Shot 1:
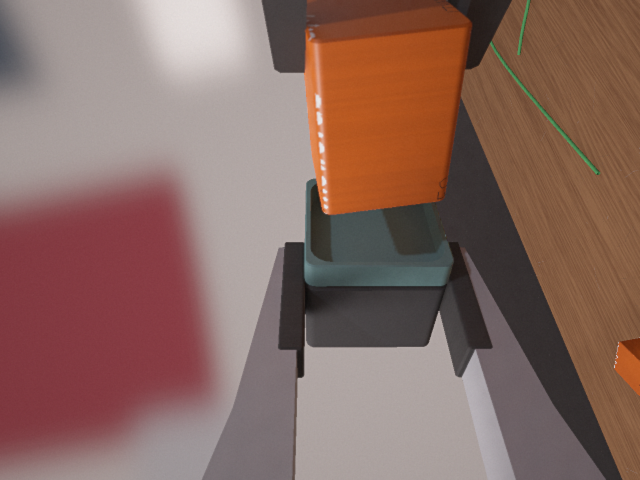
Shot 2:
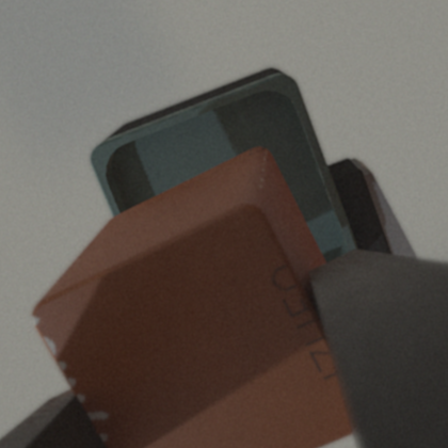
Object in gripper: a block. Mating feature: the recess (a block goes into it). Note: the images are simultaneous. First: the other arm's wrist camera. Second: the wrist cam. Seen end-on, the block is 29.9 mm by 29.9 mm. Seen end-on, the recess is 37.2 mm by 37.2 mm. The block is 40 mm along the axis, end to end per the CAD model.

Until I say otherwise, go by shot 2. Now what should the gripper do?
Tilt the block's back end 4 degrees right, pivoting on its leading end. Roll it 6 degrees clockwise, as seen from its back end. Move the block 4 mm up in the image. Then slide it straight in.

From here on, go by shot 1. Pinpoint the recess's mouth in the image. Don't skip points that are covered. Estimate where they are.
[373, 217]

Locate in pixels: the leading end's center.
[372, 174]

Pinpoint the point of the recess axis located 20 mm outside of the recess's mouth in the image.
[379, 159]

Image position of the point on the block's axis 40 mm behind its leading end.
[376, 8]

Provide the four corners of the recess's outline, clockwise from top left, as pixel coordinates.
[310, 180], [423, 180], [449, 261], [310, 261]

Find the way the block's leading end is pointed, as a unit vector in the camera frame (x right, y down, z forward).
[0.07, 0.73, 0.68]

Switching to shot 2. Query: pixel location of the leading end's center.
[224, 262]

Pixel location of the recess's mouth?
[227, 212]

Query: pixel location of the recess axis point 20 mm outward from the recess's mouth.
[227, 239]

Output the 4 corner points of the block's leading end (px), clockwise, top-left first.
[105, 223], [264, 145], [343, 302], [187, 372]

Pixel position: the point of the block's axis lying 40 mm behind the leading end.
[197, 368]

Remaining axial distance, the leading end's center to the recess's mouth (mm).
18 mm

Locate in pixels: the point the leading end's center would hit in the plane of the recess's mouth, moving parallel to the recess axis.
[224, 236]

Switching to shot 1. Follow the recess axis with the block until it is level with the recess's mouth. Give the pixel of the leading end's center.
[367, 225]
